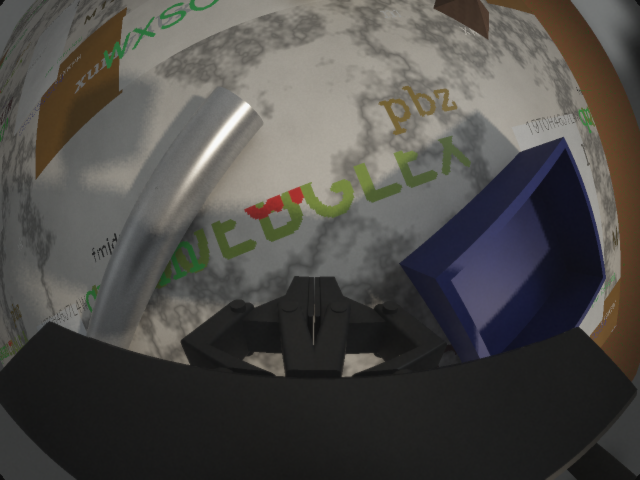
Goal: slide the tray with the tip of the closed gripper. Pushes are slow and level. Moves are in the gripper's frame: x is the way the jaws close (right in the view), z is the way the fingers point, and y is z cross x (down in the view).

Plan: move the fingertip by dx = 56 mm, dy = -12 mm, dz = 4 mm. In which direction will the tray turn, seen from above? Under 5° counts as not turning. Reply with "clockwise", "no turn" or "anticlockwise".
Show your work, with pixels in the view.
The push goes from (314, 291) to (450, 258).
In the view, it goes mostly right.
The center of mass is at (524, 272). Projected to the push's height, it's at (516, 270).
The push's line passes above the center of mass.
Pushing right, above the center of mass, turns it clockwise.
Answer: clockwise
